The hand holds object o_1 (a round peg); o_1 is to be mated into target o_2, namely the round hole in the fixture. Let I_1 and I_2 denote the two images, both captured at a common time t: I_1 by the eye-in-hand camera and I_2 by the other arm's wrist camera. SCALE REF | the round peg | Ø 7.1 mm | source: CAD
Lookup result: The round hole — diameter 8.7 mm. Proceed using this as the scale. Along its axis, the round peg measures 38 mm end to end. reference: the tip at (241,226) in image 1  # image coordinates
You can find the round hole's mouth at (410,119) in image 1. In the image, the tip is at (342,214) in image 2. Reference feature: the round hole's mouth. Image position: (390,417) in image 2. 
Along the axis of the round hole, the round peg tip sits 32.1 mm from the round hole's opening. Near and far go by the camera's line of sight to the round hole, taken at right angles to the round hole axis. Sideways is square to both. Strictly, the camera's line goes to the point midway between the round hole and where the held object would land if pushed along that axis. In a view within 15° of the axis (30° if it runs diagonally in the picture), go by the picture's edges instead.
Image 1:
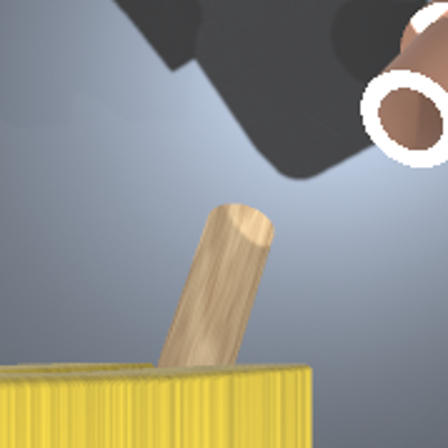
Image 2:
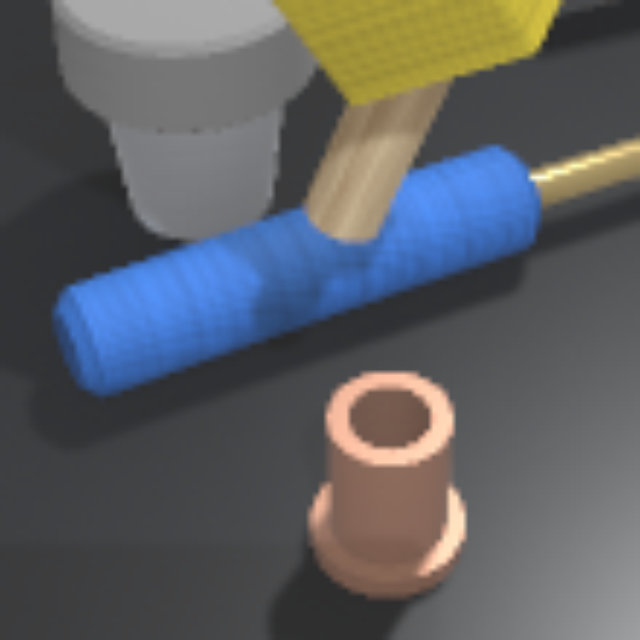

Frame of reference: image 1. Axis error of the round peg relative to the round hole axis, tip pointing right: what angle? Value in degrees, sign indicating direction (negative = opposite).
-19.0
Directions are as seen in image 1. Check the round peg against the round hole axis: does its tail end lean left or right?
Right
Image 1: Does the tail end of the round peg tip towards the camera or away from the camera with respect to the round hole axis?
Away
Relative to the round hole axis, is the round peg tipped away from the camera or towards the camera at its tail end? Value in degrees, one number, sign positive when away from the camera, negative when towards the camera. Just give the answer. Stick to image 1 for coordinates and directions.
4.7
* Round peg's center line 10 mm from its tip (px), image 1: (218,297)
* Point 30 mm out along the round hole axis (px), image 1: (303,240)
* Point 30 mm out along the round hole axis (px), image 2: (394,201)
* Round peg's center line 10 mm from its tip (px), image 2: (380,131)
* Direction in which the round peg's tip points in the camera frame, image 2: [-0.34, 0.55, 0.76]
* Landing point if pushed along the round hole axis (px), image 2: (344,447)
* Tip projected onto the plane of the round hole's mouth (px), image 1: (364,98)
